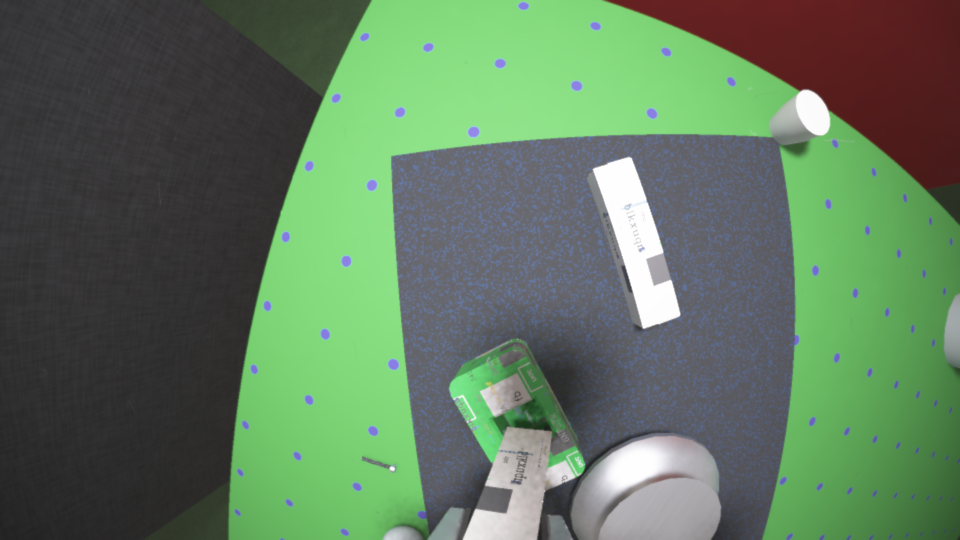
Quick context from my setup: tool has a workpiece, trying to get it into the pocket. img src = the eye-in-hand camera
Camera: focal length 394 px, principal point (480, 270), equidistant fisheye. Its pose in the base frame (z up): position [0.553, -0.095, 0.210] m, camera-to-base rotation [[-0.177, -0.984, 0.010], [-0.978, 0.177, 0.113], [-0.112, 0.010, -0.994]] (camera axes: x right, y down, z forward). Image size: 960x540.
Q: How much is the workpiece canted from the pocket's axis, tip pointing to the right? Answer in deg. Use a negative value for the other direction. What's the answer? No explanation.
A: 6

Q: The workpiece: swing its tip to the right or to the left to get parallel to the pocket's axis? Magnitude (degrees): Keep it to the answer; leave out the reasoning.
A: 6° left

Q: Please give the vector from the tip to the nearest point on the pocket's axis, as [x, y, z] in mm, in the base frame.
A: [6.9, 0.8, 0.0]

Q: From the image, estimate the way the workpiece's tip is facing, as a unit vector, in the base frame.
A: [0.03, -0.12, -0.99]

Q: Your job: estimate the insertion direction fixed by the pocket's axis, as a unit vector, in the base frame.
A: [0.00, 0.00, -1.00]

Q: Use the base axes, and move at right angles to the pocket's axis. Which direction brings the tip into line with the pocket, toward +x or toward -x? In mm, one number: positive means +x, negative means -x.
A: 6.9

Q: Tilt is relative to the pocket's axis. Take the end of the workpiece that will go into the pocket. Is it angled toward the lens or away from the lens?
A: Toward the lens

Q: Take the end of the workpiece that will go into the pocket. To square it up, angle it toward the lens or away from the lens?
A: Away from the lens

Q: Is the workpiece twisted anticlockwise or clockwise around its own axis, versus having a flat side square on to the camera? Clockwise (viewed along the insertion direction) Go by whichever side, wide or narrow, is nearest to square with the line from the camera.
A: anticlockwise

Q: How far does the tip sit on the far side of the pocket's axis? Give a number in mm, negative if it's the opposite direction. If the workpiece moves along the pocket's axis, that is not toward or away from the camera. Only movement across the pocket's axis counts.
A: 6.7

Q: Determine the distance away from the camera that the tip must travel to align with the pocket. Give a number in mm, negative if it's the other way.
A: -6.7

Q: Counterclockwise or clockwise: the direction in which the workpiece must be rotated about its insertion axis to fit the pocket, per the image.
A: counterclockwise

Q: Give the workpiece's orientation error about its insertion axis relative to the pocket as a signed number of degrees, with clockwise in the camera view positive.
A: 32°

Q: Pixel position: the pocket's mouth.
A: (524, 429)

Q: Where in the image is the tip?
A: (527, 447)

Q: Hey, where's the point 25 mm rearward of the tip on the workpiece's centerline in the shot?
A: (521, 475)

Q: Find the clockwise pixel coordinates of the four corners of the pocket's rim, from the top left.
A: (492, 419), (534, 399), (555, 437), (514, 456)

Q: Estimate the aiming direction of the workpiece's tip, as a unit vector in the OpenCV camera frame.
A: [0.22, -0.06, 0.97]

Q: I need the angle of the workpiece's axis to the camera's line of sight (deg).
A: 30

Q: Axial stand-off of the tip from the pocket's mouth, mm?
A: 7.3 mm

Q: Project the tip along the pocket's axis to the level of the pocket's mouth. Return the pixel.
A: (527, 441)

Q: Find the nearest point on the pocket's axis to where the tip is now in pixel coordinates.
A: (524, 435)
